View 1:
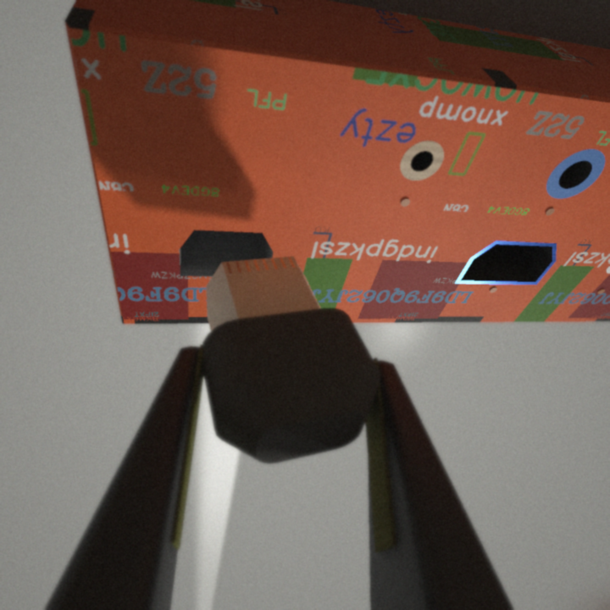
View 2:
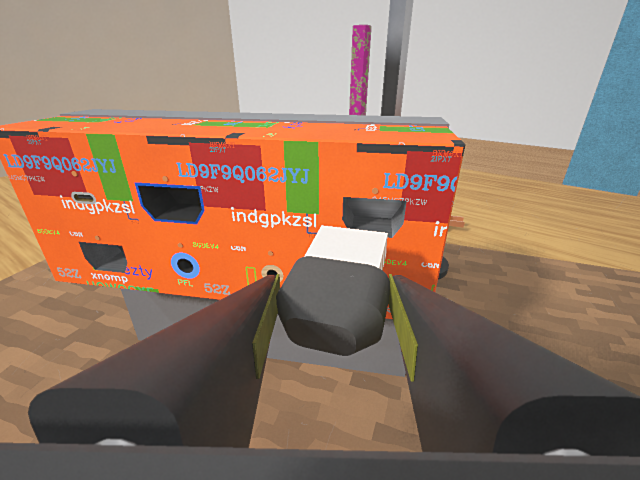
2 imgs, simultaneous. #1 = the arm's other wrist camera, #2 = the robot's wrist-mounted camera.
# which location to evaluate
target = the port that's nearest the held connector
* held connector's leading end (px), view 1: (256, 285)
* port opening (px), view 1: (227, 255)
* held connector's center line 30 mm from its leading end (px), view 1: (300, 406)
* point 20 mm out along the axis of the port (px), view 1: (231, 324)
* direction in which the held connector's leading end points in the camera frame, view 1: [-0.30, -0.65, 0.69]
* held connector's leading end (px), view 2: (353, 246)
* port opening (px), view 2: (372, 218)
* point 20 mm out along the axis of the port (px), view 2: (370, 246)
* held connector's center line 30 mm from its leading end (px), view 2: (326, 318)
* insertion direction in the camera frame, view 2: [0.17, -0.46, 0.87]
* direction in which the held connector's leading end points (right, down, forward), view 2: [0.30, -0.56, 0.77]
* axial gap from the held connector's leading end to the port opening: 13.2 mm
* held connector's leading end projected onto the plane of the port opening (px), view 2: (356, 228)
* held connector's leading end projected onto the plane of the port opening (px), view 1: (251, 241)

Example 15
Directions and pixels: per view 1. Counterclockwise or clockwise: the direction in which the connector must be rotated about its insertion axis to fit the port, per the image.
clockwise

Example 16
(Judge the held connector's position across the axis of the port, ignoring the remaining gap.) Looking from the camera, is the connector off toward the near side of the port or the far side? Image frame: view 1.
Near side

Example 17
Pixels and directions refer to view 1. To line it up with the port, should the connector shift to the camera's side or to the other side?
the other side

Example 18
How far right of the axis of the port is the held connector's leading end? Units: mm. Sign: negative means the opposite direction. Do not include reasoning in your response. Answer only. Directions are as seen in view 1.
5.6

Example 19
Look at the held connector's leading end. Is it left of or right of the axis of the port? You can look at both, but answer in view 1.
right

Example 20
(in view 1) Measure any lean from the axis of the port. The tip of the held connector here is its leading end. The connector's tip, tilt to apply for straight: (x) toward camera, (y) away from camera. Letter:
x

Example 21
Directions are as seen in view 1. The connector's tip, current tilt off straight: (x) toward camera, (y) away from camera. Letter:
y

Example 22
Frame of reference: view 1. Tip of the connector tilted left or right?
Left
